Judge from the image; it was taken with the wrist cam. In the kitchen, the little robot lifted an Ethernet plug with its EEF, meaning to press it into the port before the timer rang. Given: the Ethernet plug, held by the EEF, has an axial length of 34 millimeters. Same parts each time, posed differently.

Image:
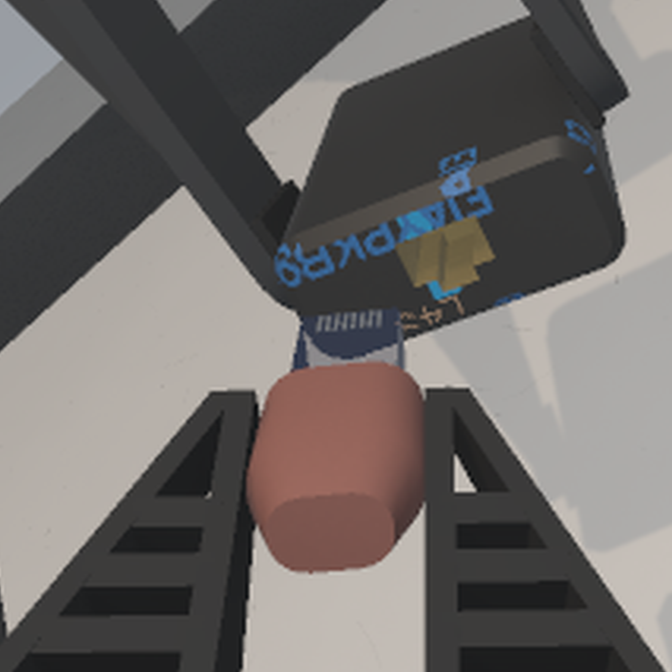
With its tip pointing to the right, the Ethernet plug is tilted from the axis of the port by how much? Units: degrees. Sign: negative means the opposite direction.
-3
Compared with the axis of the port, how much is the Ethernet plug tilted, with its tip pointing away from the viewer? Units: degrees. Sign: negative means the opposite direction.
2
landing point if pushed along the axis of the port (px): [374, 243]

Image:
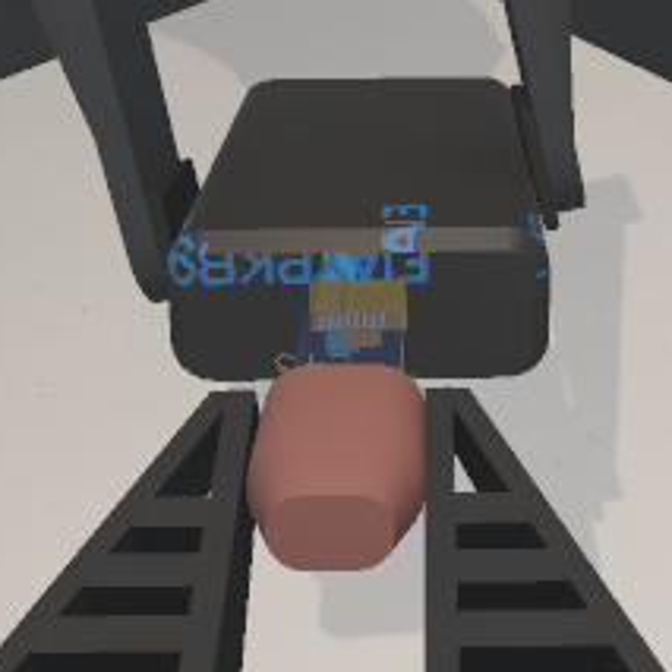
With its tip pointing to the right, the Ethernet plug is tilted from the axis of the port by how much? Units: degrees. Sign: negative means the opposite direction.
0
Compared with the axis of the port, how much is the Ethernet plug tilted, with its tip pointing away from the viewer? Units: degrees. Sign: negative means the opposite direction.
0
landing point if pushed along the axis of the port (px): [358, 305]

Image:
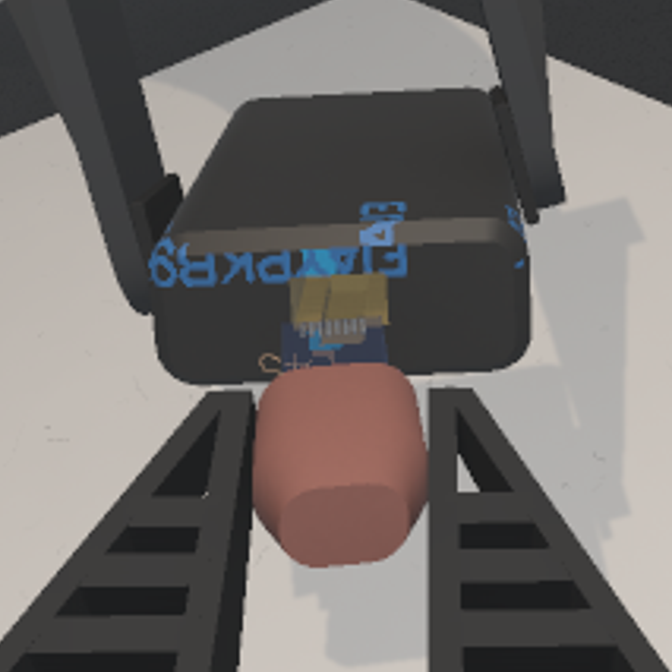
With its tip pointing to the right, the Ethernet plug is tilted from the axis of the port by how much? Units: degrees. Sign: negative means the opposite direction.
-6
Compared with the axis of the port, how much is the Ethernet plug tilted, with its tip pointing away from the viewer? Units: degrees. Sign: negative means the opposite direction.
1
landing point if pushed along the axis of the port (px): [339, 312]

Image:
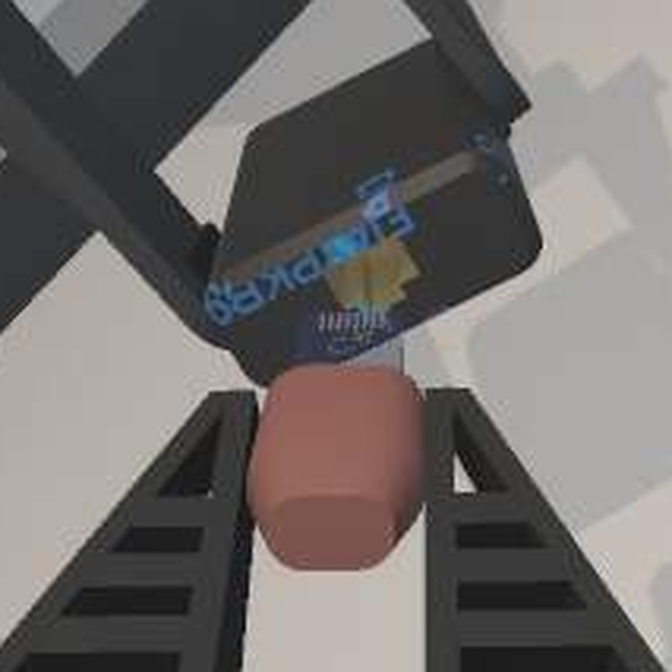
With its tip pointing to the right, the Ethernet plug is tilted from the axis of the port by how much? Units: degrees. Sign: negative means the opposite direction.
4
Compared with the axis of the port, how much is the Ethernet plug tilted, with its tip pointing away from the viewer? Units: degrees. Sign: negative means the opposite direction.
0
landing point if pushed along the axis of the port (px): [354, 236]
